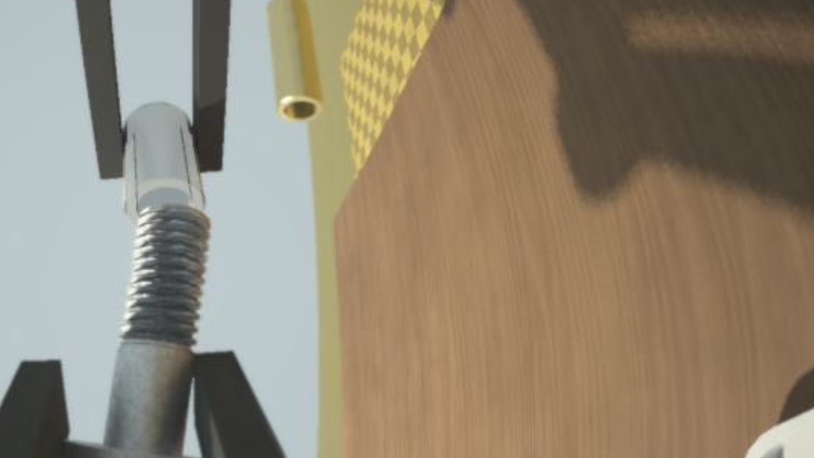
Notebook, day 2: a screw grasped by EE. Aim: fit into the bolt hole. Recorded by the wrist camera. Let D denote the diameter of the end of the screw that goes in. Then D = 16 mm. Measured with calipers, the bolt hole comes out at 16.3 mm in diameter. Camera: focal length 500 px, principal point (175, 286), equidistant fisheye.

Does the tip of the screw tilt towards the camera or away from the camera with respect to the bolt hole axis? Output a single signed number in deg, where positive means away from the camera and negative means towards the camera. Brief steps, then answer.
If it were straight, the screw would be seen about 47° from end-on
It's seen about 65° from end-on
Its tail end leans 65 - 47 = 18° away from the camera, so its tip points towards the camera
Answer: -18
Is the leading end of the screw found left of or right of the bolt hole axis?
Right
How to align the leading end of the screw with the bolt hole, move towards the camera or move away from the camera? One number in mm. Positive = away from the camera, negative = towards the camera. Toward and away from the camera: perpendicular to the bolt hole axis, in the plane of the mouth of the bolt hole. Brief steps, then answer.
Tip at (175, 218), bolt hole at (165, 207)
Gap along the axis ≈ 27.1 mm
Pushed straight in, it lands at (166, 141)
Its miss has a component of 65.7 px towards the camera
Scale that way ≈ 2.74 px/mm
Offset = 65.7 / 2.74 = 24.0 mm
Answer: 24.0
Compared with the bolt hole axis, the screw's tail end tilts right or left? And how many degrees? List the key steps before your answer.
Tip at (175, 218)
30 mm back along its center line: (155, 356)
If it were straight, that would be at (189, 341)
The difference has a component of 36.2 px left
At about 5.31 px/mm, that's 36.2 / 5.31 = 6.8 mm
Its tail end leans asin(6.8 / 30) = 13° that way, so its tip points right
Answer: Left, 13 deg
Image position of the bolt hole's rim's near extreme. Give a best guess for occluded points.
(162, 187)
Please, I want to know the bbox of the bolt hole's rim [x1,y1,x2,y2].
[136, 187, 193, 226]
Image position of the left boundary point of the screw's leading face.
(142, 215)
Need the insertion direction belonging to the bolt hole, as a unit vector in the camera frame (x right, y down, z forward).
[-0.08, -0.81, 0.58]
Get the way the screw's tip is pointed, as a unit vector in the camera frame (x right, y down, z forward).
[0.13, -0.95, 0.30]
